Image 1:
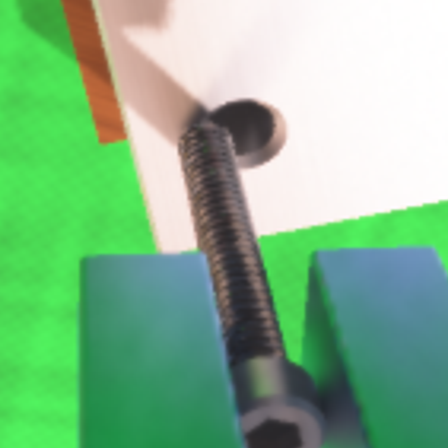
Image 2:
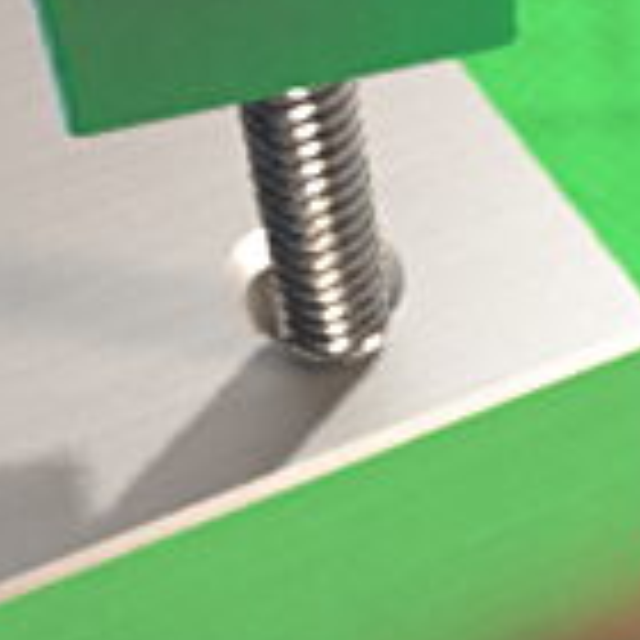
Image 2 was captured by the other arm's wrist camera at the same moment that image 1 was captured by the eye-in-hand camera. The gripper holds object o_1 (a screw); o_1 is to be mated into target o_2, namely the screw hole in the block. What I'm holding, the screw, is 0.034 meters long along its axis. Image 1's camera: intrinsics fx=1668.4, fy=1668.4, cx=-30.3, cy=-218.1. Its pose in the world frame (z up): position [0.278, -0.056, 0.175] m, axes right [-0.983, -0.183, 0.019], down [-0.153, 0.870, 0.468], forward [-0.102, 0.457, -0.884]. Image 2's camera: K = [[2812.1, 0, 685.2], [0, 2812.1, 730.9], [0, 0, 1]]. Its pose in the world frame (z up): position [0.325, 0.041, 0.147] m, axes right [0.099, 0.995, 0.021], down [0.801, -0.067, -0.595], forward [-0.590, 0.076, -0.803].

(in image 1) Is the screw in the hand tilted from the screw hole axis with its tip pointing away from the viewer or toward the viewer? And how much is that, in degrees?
away, 2°

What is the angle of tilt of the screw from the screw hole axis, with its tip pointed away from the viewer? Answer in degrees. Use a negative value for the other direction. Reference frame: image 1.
2

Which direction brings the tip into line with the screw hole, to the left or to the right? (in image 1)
right

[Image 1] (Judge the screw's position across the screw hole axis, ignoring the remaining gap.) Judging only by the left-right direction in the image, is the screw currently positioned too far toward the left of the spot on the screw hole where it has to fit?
Yes
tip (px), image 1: x=204, y=143
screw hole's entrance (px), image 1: x=242, y=134
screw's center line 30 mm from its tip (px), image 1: x=264, y=402
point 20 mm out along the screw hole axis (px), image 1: x=283, y=301
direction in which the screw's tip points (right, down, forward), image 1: [-0.02, -0.43, 0.90]
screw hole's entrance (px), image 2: x=313, y=281
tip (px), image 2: x=336, y=323
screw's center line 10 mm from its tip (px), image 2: x=307, y=150
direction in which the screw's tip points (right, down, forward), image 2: [0.02, 0.59, 0.81]
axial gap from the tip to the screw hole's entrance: 0.7 mm
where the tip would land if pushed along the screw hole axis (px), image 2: x=337, y=334
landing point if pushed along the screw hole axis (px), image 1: x=203, y=138

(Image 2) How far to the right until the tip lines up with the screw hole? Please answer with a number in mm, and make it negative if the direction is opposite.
-0.8

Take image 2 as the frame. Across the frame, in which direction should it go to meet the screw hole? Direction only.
left
